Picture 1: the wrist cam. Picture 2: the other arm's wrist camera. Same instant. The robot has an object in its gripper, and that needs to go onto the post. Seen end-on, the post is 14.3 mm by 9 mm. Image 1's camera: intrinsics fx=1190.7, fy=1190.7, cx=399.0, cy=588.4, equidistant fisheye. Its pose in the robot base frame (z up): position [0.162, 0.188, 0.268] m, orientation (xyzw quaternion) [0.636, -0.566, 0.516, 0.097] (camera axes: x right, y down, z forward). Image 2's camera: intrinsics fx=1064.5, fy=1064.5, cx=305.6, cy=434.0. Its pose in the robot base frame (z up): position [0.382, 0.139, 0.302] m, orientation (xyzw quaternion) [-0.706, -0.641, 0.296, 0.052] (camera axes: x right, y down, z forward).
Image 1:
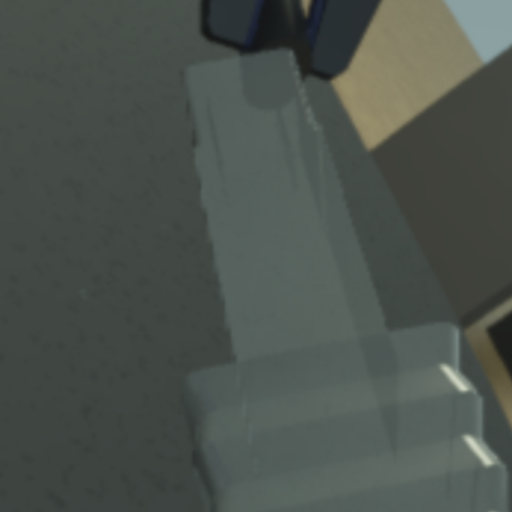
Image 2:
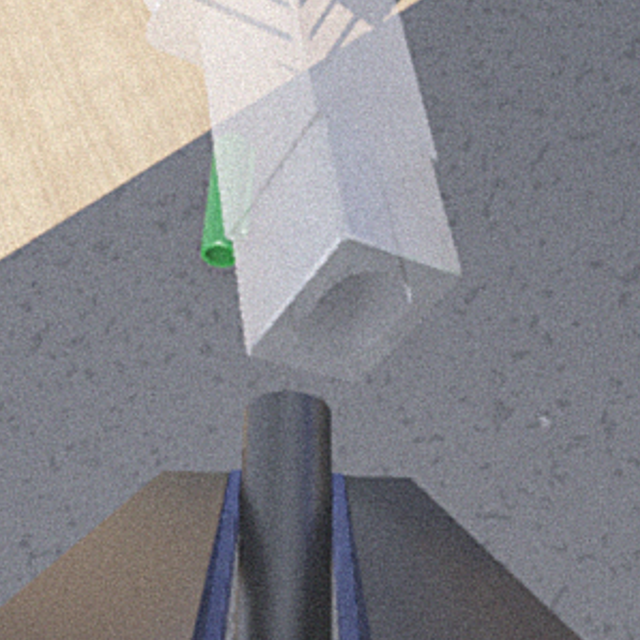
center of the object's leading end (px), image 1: (242, 111)
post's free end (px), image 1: (277, 75)
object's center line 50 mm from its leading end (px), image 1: (309, 370)
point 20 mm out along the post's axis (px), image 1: (287, 146)
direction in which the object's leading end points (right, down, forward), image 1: [-0.24, -0.87, 0.43]
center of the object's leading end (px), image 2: (352, 317)
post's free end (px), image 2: (287, 428)
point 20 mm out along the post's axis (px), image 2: (290, 278)
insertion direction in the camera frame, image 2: [-0.01, 0.86, -0.51]
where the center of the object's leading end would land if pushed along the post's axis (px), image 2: (353, 429)
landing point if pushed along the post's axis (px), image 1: (238, 61)
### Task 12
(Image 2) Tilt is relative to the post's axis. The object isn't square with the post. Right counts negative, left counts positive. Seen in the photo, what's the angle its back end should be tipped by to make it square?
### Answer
-8°
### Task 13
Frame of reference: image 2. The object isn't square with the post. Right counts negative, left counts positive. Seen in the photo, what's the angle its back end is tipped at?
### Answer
8°
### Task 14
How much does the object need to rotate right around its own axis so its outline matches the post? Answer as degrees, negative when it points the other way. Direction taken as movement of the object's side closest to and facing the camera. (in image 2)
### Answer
-29
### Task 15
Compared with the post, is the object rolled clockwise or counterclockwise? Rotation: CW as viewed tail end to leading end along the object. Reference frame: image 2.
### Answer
counterclockwise
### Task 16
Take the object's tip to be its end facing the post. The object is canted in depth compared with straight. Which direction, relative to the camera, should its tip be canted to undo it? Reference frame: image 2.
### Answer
Away from the camera
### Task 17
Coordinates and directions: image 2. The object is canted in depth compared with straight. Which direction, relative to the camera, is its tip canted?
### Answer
Toward the camera
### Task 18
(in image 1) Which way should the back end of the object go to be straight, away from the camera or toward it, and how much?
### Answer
Toward the camera, 6 degrees.
